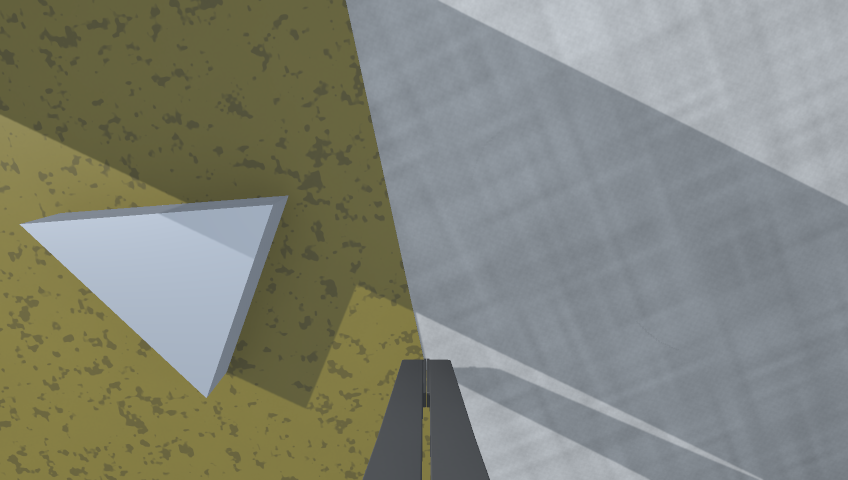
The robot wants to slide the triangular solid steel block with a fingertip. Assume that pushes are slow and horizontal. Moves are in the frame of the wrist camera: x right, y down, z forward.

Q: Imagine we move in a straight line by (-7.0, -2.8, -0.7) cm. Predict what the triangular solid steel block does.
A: It slides along with almost no turn.
